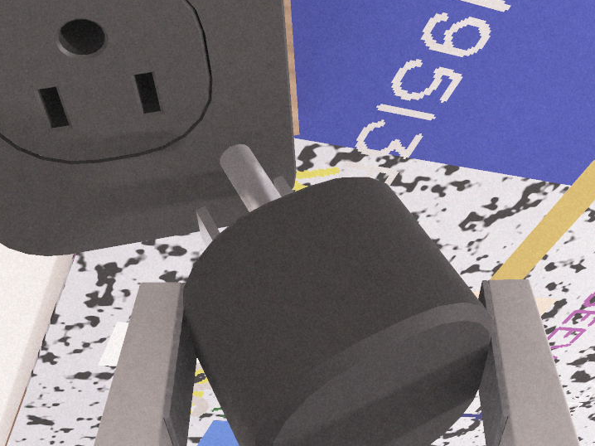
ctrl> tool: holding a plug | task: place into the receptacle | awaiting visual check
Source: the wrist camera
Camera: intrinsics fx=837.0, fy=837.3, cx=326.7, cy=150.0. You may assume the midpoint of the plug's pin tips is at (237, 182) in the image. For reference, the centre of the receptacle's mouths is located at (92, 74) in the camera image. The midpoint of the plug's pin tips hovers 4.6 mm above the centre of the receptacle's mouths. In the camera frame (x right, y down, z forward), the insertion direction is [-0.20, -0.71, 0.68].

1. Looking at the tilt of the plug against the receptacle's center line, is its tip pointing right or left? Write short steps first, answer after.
Tip at (237, 182)
30 mm back along its center line: (333, 337)
If it were straight, that would be at (269, 359)
The difference has a component of 66.5 px right
At about 7.93 px/mm, that's 66.5 / 7.93 = 8.4 mm
Its tail end leans asin(8.4 / 30) = 16° that way, so its tip points left
Answer: Left
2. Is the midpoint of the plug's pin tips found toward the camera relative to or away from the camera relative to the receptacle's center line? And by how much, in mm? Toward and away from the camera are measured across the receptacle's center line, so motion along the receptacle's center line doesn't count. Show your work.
Tip at (237, 182), receptacle at (92, 74)
Gap along the axis ≈ 4.6 mm
Pushed straight in, it lands at (233, 159)
Its miss has a component of 98.6 px away from the camera
Scale that way ≈ 5.12 px/mm
Offset = 98.6 / 5.12 = 19.3 mm
Answer: Away, 19.3 mm
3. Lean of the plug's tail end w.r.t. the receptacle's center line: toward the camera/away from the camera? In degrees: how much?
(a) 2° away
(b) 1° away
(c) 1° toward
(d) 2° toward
d
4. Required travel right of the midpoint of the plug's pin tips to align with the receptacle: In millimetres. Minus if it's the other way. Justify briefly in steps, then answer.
Tip at (237, 182), receptacle at (92, 74)
Gap along the axis ≈ 4.6 mm
Pushed straight in, it lands at (233, 159)
Its miss has a component of 130.2 px right
Scale that way ≈ 7.16 px/mm
Offset = 130.2 / 7.16 = 18.2 mm
Answer: -18.2
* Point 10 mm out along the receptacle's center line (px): (93, 126)
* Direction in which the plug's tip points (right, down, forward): [-0.47, -0.63, 0.62]
